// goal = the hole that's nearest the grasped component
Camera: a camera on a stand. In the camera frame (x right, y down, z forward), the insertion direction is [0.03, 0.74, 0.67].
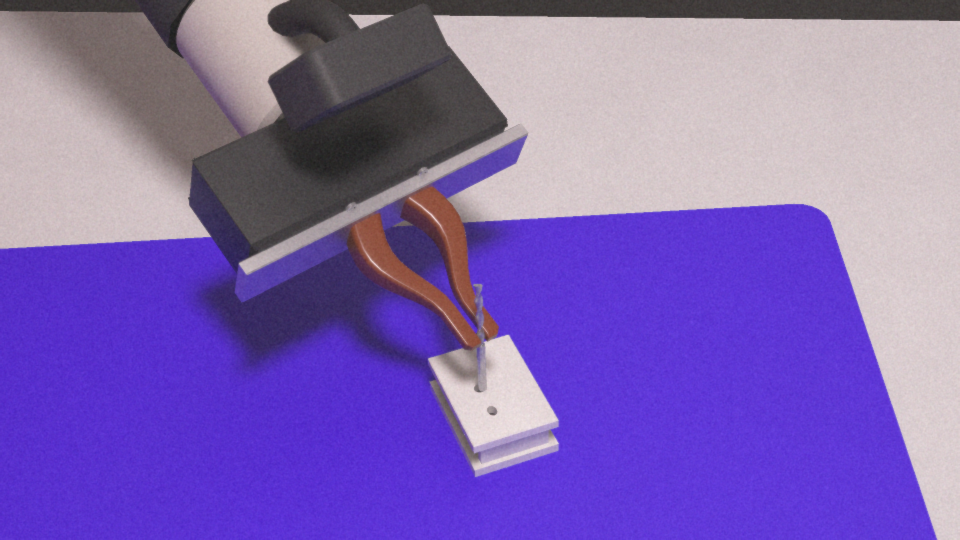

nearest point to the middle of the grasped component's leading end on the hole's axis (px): (479, 386)

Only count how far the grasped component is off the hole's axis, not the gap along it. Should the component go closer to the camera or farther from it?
Farther

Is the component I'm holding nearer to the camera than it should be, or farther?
It's nearer than it should be.
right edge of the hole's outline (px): (485, 387)
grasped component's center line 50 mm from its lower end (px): (478, 296)
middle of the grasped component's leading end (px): (482, 388)
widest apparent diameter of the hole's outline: 12 px
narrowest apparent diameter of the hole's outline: 8 px
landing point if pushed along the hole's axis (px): (482, 389)

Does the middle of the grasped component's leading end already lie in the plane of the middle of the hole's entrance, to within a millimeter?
yes
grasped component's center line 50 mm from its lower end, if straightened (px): (478, 296)
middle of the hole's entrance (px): (479, 387)
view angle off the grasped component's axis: 44°
